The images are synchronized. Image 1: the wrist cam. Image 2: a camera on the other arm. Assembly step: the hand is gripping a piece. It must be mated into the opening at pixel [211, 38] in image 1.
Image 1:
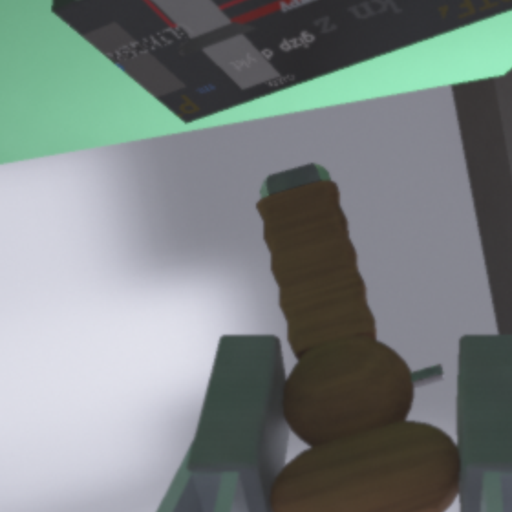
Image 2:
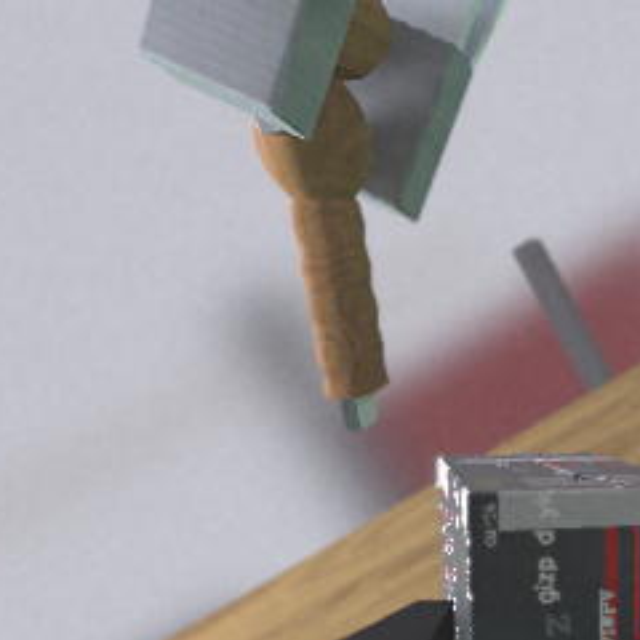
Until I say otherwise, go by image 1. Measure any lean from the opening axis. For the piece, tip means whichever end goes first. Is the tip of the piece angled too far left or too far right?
Too far left

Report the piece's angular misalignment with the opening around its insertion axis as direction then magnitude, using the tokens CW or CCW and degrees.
CW 18

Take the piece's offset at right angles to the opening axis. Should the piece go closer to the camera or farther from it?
Closer

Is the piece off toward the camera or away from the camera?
away from the camera

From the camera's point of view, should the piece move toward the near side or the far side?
Toward the near side.

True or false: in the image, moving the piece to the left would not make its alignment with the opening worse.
True

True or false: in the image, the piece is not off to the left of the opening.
True
